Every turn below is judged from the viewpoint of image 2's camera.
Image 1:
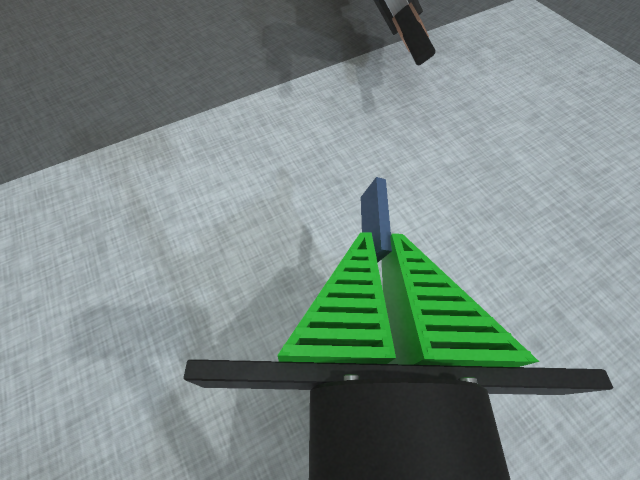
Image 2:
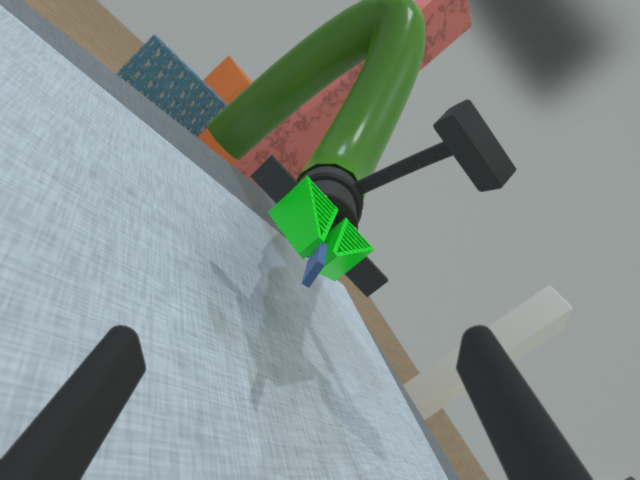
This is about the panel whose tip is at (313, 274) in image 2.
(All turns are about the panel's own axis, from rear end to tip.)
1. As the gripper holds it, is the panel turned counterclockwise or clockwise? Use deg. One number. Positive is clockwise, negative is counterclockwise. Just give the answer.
-15
